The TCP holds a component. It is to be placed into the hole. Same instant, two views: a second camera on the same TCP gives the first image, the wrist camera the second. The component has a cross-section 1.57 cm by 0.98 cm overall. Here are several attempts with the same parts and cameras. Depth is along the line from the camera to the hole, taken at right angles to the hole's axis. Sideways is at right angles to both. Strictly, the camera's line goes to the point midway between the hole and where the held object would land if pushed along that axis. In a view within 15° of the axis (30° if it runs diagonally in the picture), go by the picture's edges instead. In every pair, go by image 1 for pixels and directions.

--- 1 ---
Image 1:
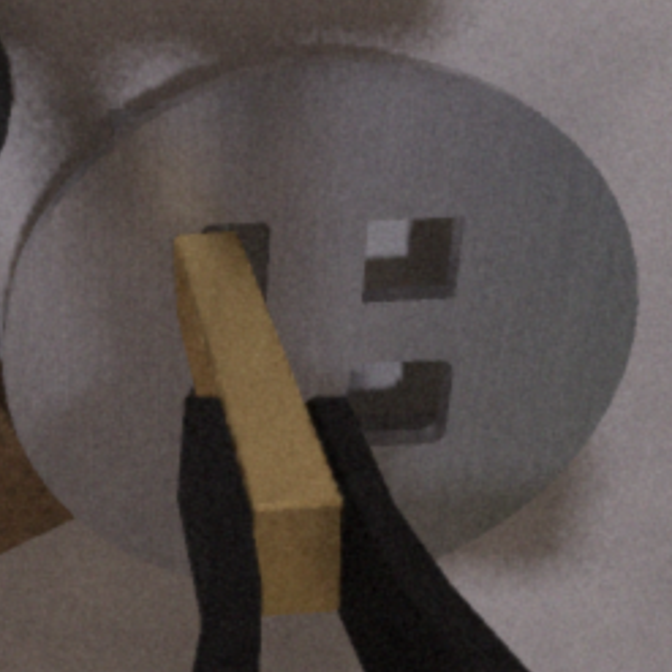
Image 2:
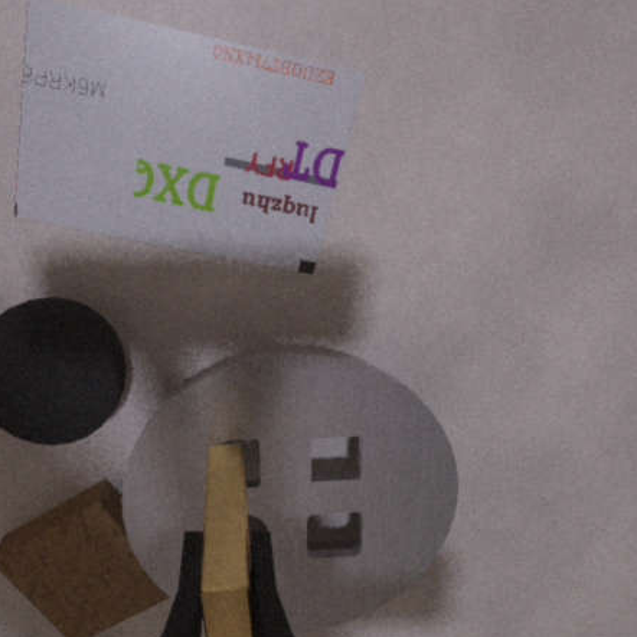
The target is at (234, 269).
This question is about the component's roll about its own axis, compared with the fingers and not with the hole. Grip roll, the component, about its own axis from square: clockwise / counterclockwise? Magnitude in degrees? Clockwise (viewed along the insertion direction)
counterclockwise, 6°
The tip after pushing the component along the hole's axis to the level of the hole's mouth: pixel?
(206, 274)
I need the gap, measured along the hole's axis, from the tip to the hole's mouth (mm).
0 mm

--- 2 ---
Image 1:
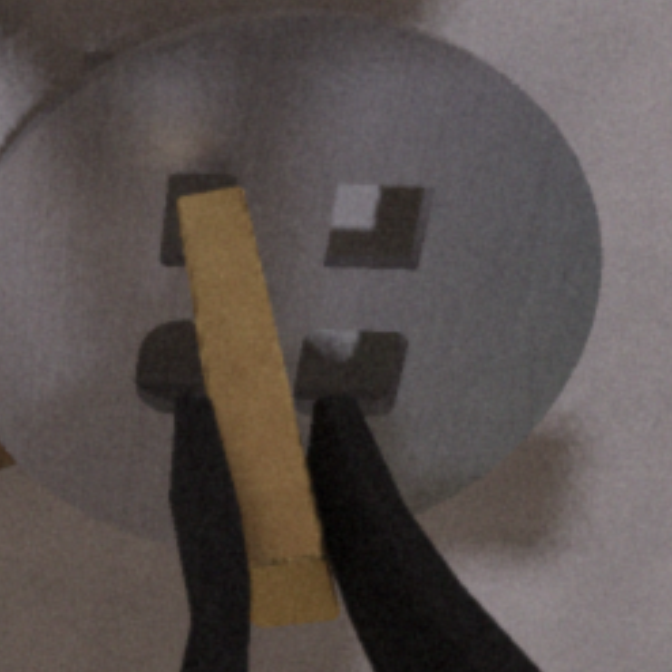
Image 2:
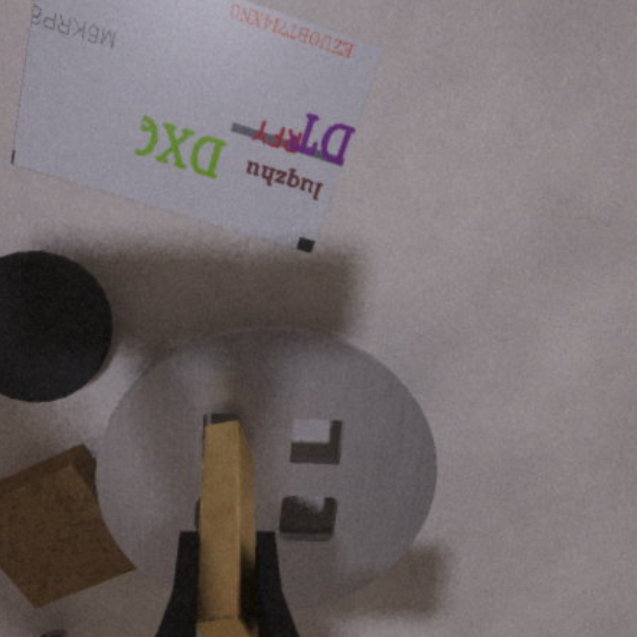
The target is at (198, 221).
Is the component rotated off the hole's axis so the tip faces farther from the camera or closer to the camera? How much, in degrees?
closer, 15°
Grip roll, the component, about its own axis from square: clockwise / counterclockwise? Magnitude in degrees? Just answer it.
counterclockwise, 16°
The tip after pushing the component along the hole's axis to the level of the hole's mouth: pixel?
(213, 215)
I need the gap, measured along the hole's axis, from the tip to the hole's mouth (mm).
2 mm

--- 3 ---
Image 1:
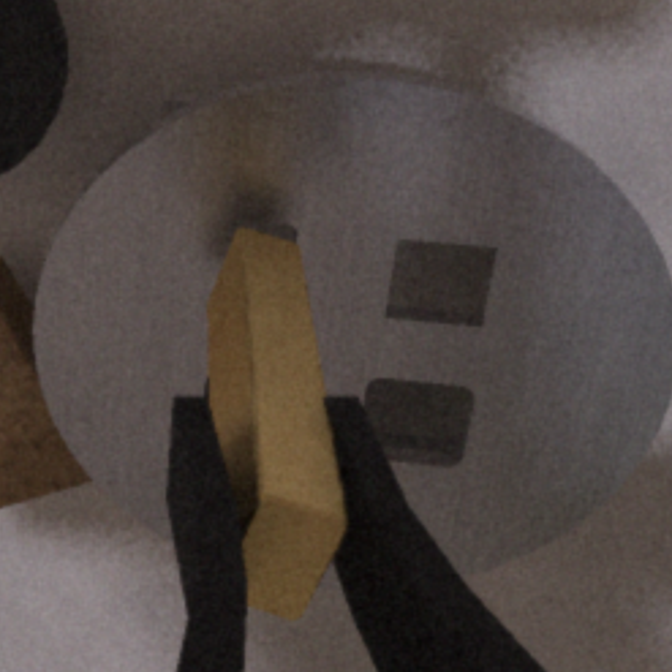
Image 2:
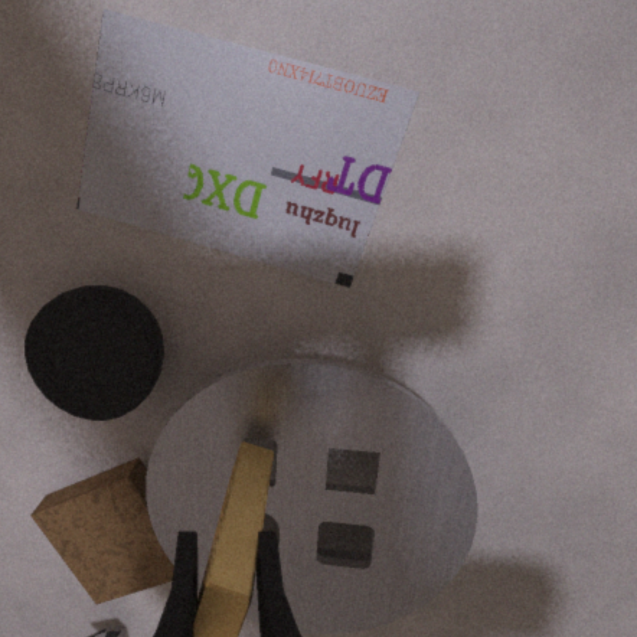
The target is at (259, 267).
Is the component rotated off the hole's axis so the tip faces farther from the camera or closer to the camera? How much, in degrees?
0°
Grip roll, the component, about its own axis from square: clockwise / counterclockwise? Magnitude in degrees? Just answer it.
clockwise, 14°
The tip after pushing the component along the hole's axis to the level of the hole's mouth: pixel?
(250, 251)
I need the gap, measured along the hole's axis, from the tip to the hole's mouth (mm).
7 mm

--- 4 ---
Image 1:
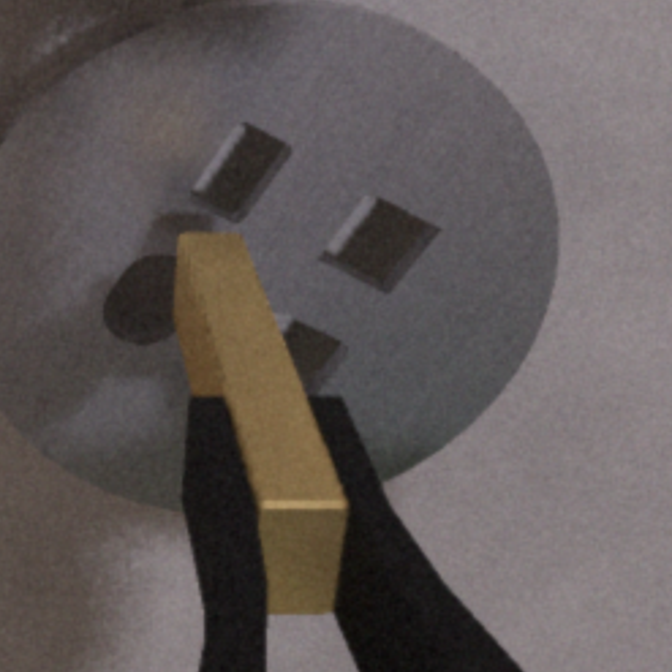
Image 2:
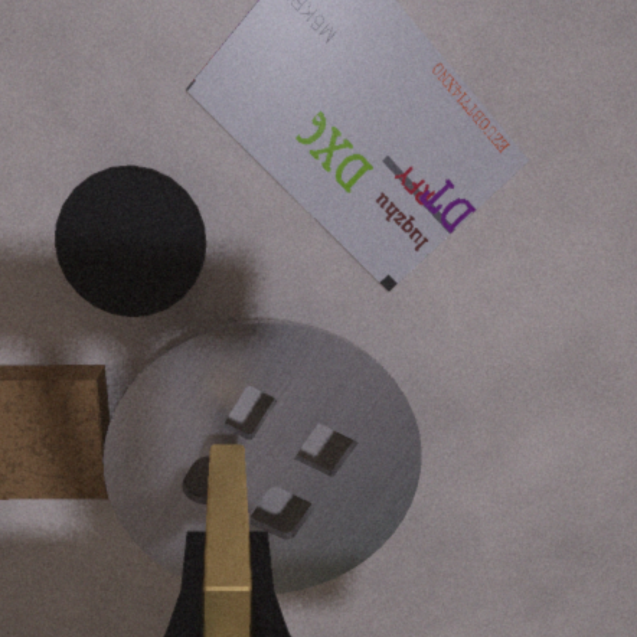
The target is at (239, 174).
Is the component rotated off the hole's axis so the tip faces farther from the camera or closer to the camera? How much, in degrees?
0°
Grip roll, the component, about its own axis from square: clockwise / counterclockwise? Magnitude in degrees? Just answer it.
0°
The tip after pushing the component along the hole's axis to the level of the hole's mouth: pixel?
(193, 233)
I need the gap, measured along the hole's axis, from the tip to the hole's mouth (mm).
12 mm

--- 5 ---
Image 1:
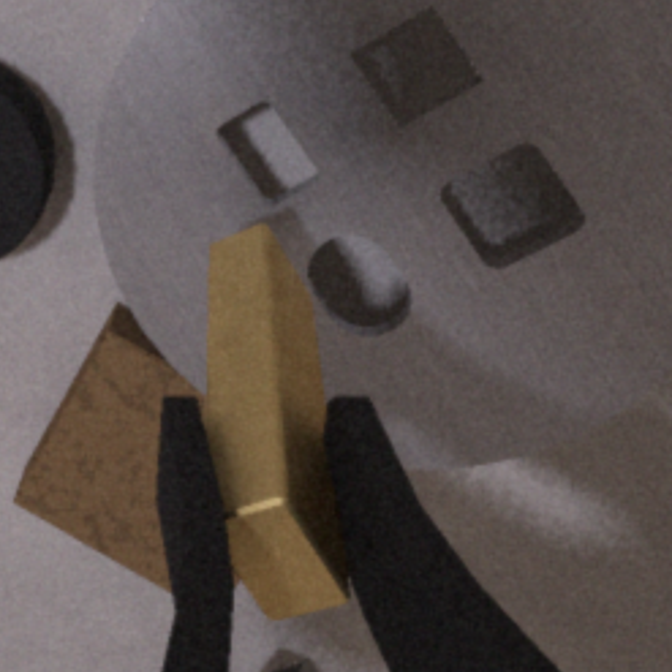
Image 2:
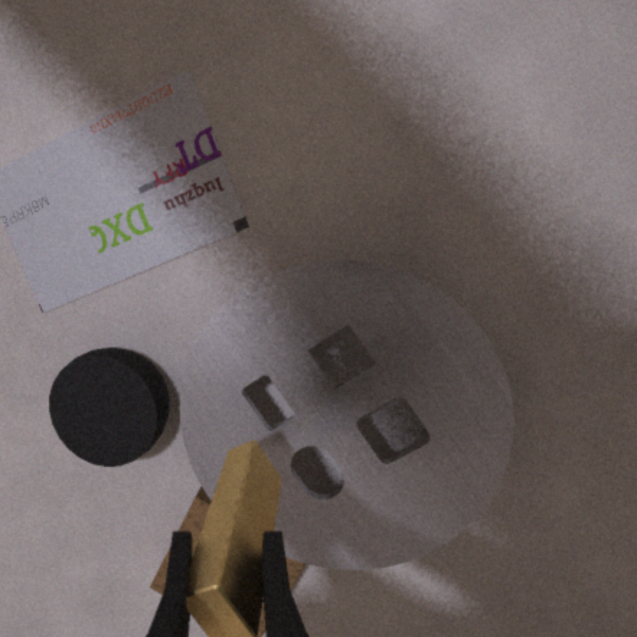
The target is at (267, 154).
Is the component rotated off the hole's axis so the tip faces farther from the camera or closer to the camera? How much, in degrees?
closer, 10°
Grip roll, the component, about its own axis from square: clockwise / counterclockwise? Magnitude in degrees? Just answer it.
counterclockwise, 33°
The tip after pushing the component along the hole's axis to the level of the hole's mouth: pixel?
(259, 224)
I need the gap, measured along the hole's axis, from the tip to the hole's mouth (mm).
19 mm
